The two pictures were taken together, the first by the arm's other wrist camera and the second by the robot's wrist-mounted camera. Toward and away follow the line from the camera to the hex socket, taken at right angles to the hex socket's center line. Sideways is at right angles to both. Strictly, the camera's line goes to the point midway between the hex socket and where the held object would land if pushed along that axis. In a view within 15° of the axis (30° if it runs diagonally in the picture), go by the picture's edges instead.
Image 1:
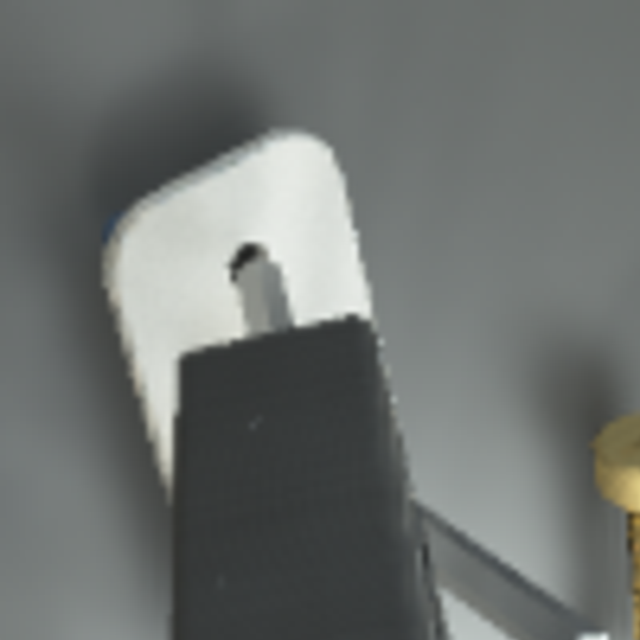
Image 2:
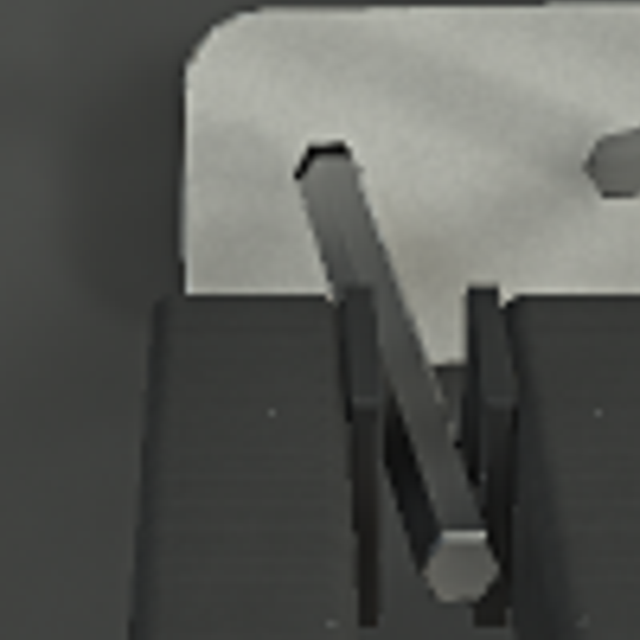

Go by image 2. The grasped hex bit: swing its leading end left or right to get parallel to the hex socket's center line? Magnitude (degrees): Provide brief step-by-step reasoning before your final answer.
Leading end at (331, 183)
50 mm back along its center line: (439, 505)
If it were straight, that would be at (400, 154)
The difference has a component of 45.7 px right
At about 14.54 px/mm, that's 45.7 / 14.54 = 3.1 mm
Its tail end leans asin(3.1 / 50) = 4° that way, so its leading end points left
Answer: right, 4 degrees
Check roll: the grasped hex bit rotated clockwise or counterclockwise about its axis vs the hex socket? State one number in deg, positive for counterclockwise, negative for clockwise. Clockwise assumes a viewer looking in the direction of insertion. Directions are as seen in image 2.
-2
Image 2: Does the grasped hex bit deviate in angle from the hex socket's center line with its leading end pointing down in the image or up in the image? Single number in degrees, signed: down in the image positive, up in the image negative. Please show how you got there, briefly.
Leading end at (331, 183)
50 mm back along its center line: (439, 505)
If it were straight, that would be at (400, 154)
The difference has a component of 352.4 px down in the image
At about 15.02 px/mm, that's 352.4 / 15.02 = 23.5 mm
Its tail end leans asin(23.5 / 50) = 28° that way, so its leading end points up in the image
Answer: -28
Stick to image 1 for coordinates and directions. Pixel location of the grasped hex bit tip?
(259, 278)
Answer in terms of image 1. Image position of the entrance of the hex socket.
(249, 264)
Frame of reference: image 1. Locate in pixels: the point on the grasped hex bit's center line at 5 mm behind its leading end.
(264, 303)
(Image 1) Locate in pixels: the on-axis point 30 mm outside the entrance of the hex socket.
(412, 364)
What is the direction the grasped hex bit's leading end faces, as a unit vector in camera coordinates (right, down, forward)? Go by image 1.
[-0.09, -0.43, 0.90]
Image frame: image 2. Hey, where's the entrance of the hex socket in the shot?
(327, 173)
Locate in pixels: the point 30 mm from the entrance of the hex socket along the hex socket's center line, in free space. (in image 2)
(364, 156)
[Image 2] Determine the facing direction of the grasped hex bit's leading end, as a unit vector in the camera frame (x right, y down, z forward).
[-0.12, -0.28, 0.95]
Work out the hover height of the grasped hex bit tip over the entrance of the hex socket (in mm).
3.4 mm
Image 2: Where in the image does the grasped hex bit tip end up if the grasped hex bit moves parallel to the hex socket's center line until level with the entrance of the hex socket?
(327, 184)
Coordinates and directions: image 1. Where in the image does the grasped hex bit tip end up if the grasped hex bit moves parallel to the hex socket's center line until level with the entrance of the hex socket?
(242, 267)
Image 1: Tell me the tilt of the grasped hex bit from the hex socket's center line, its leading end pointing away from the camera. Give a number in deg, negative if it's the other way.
15
